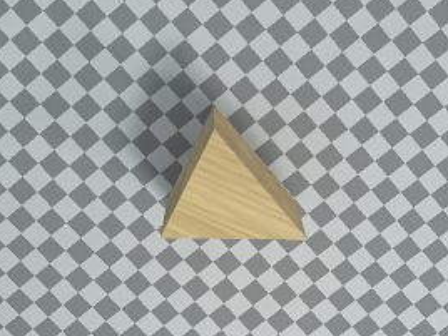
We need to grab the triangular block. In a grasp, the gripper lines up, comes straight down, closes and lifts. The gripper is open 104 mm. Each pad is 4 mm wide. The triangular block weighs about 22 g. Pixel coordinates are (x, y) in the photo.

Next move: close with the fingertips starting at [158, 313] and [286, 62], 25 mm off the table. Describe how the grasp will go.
It's held firmly, and lifts cleanly.
